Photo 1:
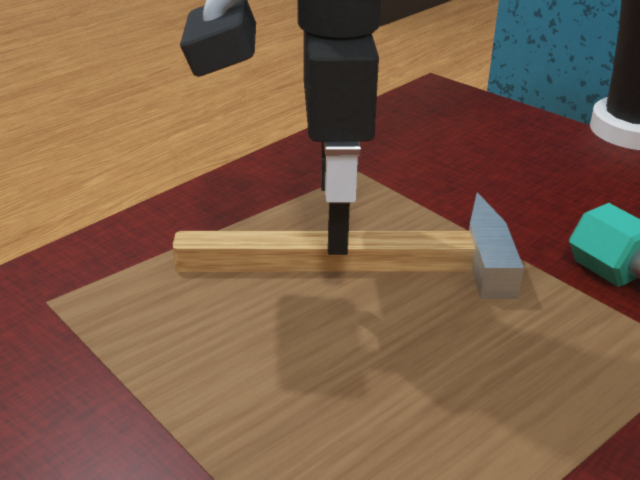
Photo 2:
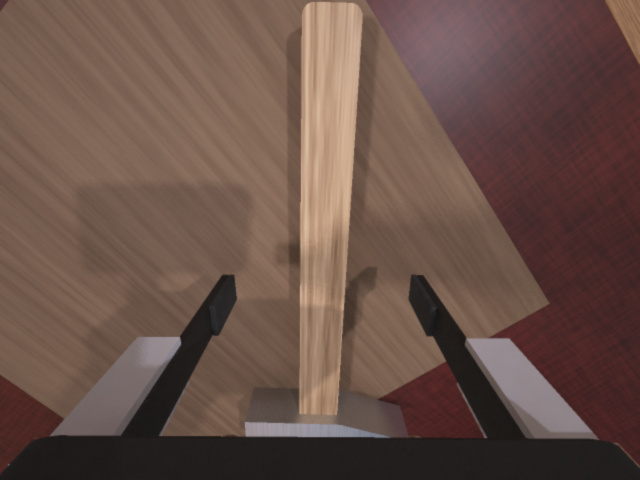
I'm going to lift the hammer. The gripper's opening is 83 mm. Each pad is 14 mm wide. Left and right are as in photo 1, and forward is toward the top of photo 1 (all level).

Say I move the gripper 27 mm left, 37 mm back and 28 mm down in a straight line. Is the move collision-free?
No
